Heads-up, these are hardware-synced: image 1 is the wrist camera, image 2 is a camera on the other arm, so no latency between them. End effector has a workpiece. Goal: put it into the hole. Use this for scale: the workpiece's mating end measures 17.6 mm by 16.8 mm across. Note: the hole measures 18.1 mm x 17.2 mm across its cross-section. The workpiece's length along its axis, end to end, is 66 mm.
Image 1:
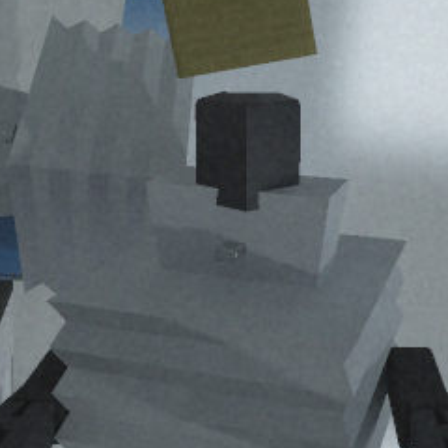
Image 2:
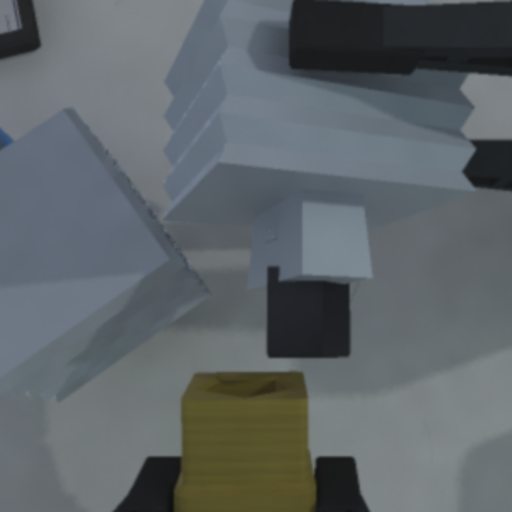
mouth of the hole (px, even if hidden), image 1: (248, 61)
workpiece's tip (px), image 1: (248, 97)
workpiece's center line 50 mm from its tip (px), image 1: (248, 367)
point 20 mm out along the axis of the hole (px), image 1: (268, 165)
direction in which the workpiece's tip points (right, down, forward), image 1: [0.02, -0.98, -0.19]
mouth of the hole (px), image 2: (247, 384)
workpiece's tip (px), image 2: (304, 357)
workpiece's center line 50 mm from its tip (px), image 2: (304, 114)
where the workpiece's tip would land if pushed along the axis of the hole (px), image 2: (304, 383)
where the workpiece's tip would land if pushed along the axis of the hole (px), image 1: (243, 67)
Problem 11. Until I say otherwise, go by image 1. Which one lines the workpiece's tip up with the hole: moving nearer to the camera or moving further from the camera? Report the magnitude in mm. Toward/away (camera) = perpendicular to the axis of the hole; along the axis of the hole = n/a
further, 11.4 mm
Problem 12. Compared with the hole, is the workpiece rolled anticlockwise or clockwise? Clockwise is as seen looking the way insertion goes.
anticlockwise
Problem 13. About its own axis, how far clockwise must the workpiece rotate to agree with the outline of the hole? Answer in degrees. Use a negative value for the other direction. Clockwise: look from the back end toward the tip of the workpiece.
19
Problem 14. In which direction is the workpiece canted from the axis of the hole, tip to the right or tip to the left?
right
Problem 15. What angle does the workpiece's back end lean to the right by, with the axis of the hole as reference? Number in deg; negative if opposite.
-11
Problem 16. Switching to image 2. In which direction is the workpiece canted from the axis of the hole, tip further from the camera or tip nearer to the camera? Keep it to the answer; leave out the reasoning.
nearer
